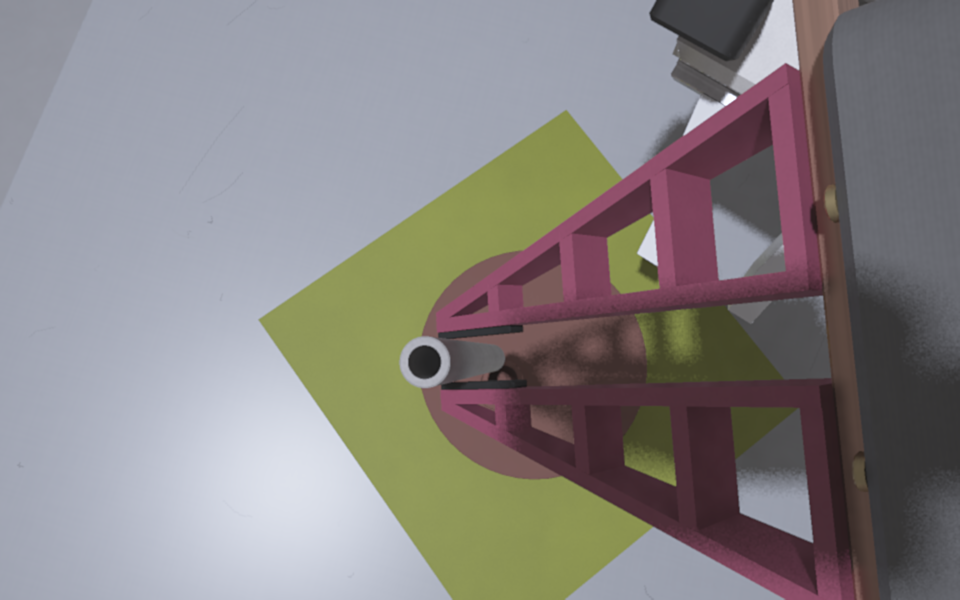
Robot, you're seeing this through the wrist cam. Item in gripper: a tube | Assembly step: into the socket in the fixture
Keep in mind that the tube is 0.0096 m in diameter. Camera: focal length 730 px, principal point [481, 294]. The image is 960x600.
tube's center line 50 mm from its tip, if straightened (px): [502, 336]
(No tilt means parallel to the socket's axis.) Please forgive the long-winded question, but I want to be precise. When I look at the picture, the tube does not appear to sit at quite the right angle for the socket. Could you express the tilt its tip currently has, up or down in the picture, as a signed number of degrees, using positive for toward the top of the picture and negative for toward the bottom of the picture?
+7°
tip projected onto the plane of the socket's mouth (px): [487, 364]
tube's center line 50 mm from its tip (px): [473, 359]
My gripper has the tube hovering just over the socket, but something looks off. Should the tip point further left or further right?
Further left.
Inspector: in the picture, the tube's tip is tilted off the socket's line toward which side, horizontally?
Right
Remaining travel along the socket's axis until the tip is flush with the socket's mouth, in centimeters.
Unclear when looking along the axis: probably 0.4 to 3.3 cm. A side view would settle it.
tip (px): [491, 357]
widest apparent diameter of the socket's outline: 30 px
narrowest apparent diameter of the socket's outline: 30 px
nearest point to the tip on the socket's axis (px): [507, 374]
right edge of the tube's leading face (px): [504, 358]
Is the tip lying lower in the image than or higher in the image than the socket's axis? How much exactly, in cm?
higher, 0.6 cm
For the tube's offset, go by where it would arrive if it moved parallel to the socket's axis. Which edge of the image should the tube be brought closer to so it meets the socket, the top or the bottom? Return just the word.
bottom
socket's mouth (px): [503, 380]
